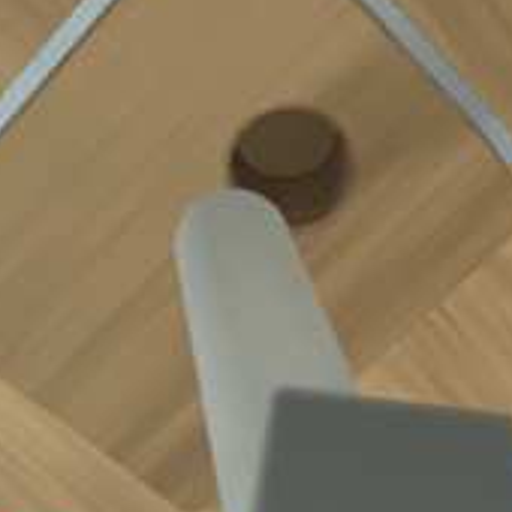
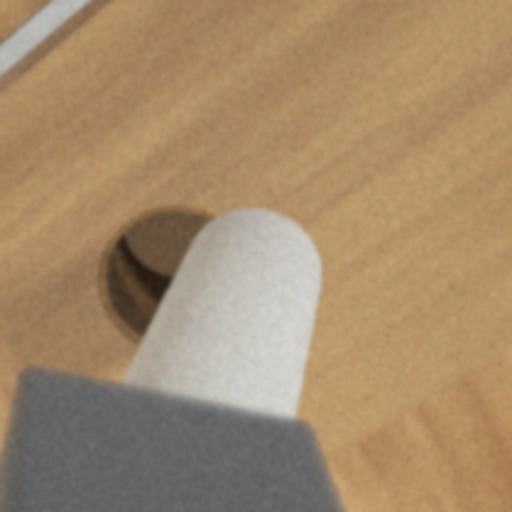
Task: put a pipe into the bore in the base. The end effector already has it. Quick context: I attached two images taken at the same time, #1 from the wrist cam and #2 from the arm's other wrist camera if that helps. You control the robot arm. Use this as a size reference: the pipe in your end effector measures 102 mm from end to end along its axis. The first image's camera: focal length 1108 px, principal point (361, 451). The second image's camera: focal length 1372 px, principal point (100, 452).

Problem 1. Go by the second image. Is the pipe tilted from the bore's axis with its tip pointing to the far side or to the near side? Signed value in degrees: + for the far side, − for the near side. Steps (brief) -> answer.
Tip at (252, 275)
30 mm back along its center line: (216, 380)
If it were straight, that would be at (255, 390)
The difference has a component of 7.4 px to the near side
At about 10.53 px/mm, that's 7.4 / 10.53 = 0.7 mm
Its back end leans asin(0.7 / 30) = 1° that way, so its tip points to the far side
Answer: 1
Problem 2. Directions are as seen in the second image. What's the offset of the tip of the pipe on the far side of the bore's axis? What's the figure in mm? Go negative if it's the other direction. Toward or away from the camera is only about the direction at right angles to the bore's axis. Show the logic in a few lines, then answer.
The second image: tip at (252, 275), bore at (175, 282)
The first image: tip at (232, 244), bore at (290, 171)
Let g be the gap along the axis, d the offset away from the second image's camera, and s the offset to the right in the second image
s ≈ 8.5 mm
In the second image it looks -1.7 mm out along the axis: 0.34 g + 0.94 d - 0.07 s = -1.7
In the first image it looks 8.1 mm out along the axis: 0.29 g - 0.96 d - 0.03 s = 8.1
Solving: g = 11.3 mm, d = -5.3 mm
Answer: -5.3
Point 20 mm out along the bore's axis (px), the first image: (297, 220)
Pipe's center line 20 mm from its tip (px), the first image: (252, 307)
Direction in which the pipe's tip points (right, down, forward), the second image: [0.20, -0.42, 0.89]
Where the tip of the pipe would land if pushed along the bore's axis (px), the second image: (251, 241)
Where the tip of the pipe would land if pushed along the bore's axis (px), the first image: (233, 215)
